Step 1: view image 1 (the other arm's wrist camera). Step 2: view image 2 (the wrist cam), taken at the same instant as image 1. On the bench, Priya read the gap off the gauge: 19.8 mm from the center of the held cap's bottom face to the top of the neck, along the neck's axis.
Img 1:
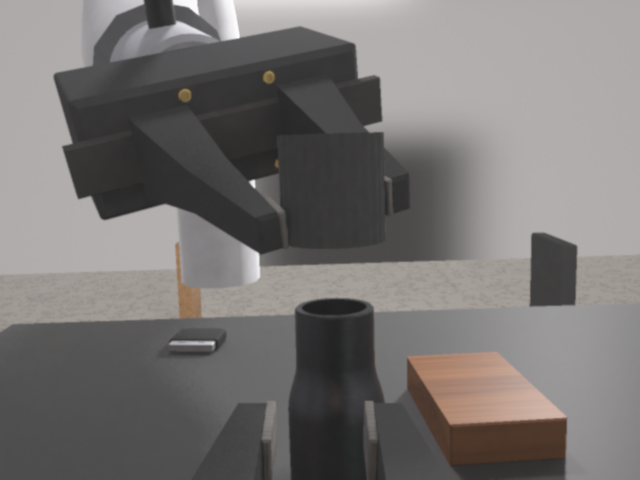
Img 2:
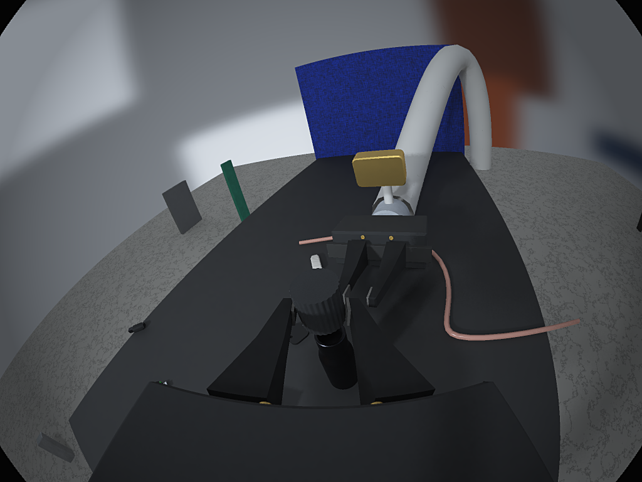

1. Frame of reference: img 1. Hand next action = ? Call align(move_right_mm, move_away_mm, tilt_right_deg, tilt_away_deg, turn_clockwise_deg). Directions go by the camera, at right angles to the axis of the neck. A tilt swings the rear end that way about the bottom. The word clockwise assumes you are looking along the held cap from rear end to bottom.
align(-0.3, -0.1, 0, 0, 0)
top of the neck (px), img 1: (334, 306)
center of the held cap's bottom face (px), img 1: (333, 240)
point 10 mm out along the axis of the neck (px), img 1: (333, 273)
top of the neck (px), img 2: (329, 333)
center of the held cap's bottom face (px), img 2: (323, 316)
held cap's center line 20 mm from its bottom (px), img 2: (317, 297)
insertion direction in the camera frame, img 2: [0.20, 0.82, 0.53]
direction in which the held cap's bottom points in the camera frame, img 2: [0.20, 0.82, 0.54]
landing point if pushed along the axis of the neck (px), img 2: (329, 333)
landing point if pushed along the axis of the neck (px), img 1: (335, 306)

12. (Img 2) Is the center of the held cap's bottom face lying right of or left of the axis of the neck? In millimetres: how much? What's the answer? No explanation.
0 mm

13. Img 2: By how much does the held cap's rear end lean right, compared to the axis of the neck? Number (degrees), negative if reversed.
0
